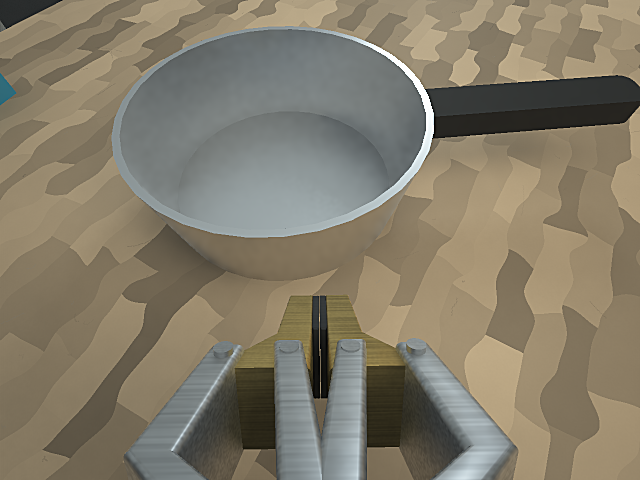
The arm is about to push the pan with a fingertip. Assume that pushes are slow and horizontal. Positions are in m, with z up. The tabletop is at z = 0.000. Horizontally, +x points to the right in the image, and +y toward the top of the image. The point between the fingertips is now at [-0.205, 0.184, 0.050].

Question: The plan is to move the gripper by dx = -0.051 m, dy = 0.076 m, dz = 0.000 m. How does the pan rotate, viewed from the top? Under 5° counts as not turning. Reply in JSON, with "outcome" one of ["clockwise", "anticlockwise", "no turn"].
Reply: {"outcome": "clockwise"}

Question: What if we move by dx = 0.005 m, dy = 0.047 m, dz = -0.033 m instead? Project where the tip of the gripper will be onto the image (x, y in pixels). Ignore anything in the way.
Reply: [329, 254]

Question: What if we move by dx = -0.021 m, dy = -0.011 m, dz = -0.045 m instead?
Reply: [270, 388]

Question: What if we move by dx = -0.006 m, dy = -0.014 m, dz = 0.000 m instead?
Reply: [301, 370]

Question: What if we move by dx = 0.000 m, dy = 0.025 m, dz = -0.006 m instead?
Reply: [319, 267]

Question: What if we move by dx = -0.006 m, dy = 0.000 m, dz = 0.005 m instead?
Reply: [299, 321]

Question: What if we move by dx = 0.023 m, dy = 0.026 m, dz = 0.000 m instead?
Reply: [382, 259]

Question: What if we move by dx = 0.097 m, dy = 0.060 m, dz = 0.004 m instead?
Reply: [556, 182]
